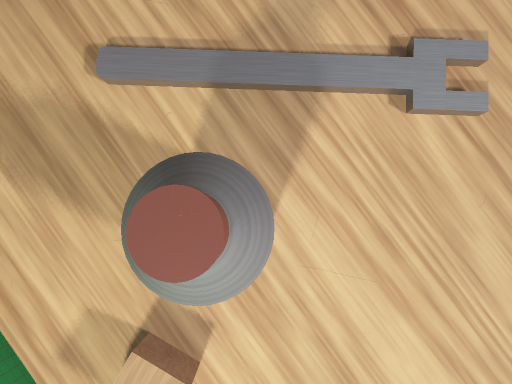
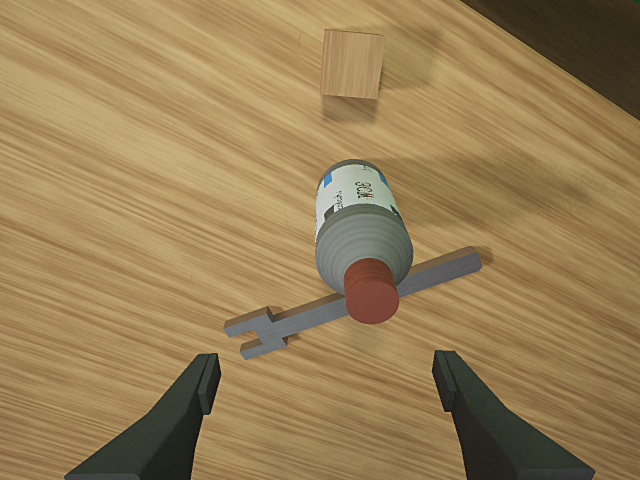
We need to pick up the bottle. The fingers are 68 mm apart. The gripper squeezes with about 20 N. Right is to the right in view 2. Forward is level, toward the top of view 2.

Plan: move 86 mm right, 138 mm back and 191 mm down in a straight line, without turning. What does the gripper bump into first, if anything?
Nothing
